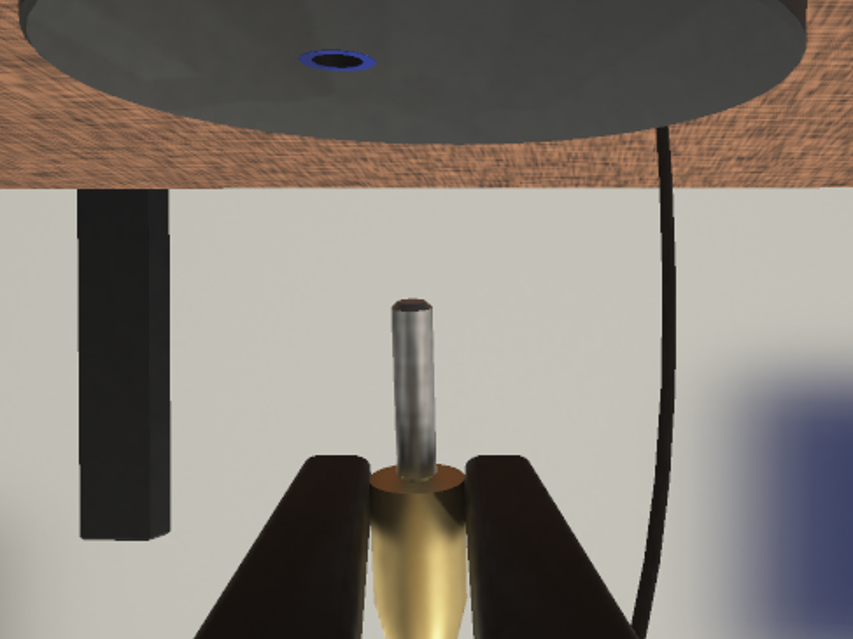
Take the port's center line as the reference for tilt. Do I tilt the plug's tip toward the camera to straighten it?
No.
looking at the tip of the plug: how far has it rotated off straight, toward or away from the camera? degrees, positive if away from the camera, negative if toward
-15°
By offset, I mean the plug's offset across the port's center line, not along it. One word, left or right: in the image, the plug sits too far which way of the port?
right
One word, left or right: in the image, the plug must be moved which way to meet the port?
left
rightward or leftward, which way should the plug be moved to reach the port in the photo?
leftward
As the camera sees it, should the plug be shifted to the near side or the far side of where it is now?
the near side
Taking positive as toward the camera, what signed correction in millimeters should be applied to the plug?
+4 mm
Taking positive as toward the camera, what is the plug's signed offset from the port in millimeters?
-4 mm
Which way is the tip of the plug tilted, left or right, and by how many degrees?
Left, 2 degrees
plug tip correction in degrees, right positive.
2
